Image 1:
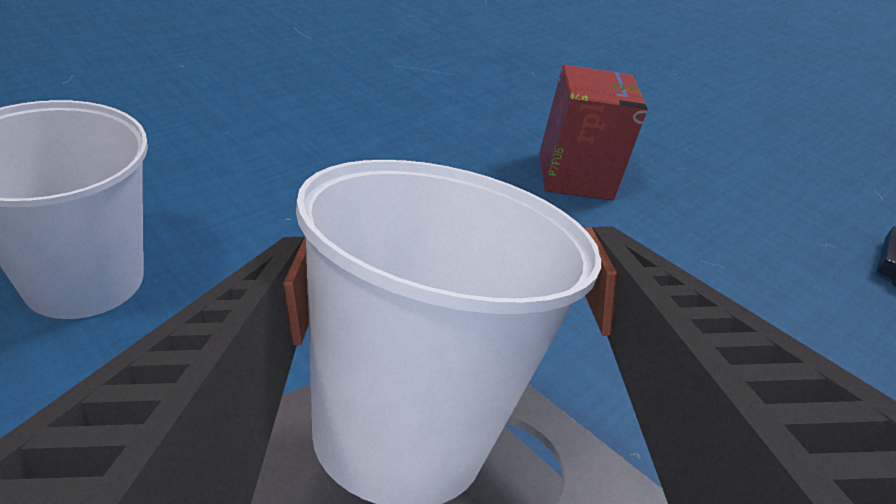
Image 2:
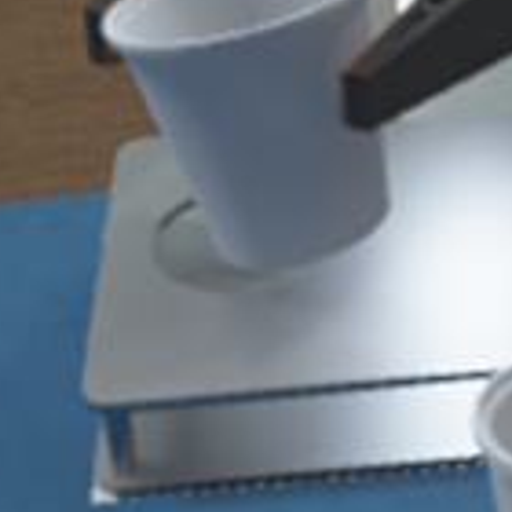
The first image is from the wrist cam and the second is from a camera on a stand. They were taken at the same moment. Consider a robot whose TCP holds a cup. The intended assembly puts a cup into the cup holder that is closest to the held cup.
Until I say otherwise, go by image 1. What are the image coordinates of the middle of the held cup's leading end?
(398, 438)

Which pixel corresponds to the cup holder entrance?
(472, 469)

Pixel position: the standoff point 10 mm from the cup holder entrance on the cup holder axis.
(471, 432)

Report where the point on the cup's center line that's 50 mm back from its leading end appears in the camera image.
(450, 226)

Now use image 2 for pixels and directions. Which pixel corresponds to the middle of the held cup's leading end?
(305, 223)

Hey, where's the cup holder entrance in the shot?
(246, 236)

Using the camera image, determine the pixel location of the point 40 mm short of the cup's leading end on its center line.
(256, 45)

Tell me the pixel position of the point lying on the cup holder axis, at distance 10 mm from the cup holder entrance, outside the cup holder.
(243, 196)

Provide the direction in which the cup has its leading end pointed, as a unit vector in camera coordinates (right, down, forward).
[0.18, 0.92, 0.34]

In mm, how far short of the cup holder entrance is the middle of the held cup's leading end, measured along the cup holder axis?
8.1 mm

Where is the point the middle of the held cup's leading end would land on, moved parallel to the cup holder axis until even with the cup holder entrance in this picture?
(307, 256)

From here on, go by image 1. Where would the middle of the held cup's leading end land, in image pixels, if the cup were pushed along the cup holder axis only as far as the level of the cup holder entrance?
(401, 468)

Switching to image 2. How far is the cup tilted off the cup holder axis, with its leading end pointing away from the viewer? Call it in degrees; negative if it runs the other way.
-10

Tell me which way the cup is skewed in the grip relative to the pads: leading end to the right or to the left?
right

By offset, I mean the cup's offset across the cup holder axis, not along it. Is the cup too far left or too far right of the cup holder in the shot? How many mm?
Right, 12.1 mm

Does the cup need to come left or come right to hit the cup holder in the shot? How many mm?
Left, 12.1 mm

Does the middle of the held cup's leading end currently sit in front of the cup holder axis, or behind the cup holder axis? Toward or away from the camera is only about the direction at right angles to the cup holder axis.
in front

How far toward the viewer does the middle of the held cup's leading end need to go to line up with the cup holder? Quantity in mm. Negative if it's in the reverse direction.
-9.2
